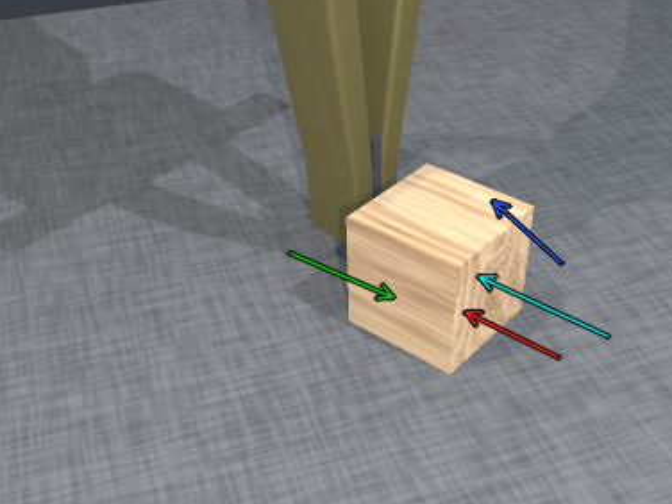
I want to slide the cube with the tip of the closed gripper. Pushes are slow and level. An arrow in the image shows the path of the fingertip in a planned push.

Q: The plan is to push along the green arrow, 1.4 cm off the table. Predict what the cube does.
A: It slides, and turns counterclockwise by about 20° (seen from above).
